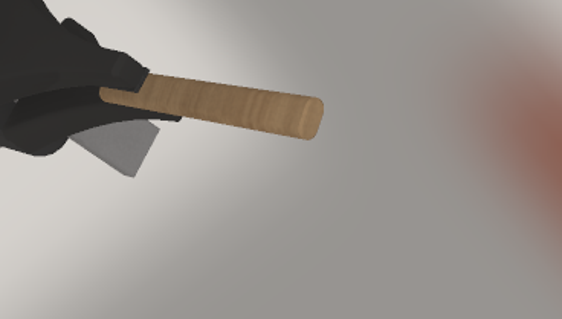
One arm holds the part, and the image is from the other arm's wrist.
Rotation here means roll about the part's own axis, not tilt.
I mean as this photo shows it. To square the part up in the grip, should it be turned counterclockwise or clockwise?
Clockwise
